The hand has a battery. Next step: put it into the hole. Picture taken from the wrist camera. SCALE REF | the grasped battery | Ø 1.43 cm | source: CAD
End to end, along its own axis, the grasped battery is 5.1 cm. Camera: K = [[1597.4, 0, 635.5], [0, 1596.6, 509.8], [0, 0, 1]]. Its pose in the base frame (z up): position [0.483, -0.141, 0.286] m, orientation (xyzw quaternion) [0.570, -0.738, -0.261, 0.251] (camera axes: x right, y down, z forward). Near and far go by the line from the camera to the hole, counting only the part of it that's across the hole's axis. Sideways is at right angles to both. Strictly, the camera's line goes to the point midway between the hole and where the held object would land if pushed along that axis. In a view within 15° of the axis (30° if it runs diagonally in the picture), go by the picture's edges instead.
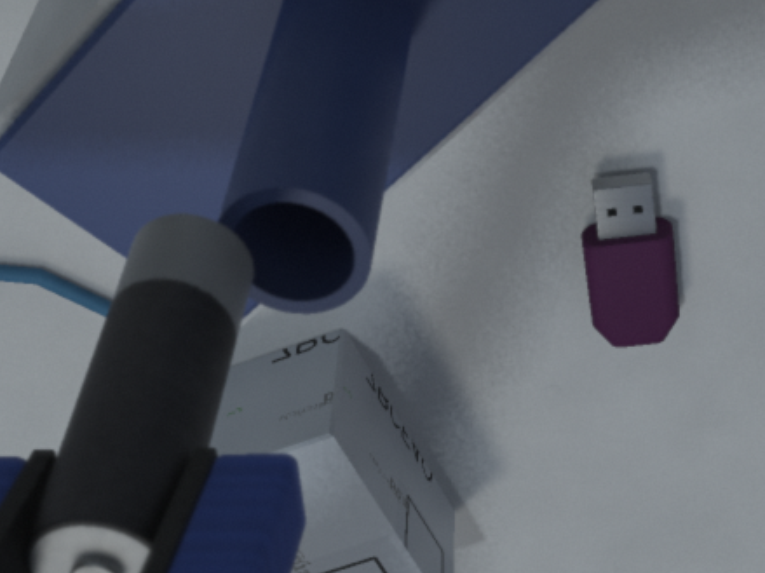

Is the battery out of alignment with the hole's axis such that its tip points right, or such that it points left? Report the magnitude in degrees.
0 degrees
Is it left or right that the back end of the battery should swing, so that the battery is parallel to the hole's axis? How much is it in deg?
0 degrees
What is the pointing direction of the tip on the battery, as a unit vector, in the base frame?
[0.04, -0.07, -1.00]
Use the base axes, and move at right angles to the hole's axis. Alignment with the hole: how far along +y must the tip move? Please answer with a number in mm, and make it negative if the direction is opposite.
-11.0
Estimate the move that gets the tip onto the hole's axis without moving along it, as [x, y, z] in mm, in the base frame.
[-3.2, -11.0, 0.7]
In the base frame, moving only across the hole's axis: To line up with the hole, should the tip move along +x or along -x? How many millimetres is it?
-x, 3.2 mm
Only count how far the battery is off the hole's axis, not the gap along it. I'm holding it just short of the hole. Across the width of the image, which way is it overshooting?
To the left.
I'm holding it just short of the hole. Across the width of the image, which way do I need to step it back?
To the right.
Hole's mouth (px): [293, 253]
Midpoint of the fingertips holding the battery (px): [133, 485]
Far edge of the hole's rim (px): [279, 298]
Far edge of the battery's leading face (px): [182, 305]
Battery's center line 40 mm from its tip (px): [120, 499]
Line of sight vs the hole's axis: 38 degrees
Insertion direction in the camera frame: [-0.01, -0.72, 0.70]
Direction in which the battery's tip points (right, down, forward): [-0.01, -0.71, 0.70]
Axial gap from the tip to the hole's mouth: 2.5 mm
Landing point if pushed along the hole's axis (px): [197, 249]
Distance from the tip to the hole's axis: 11.5 mm
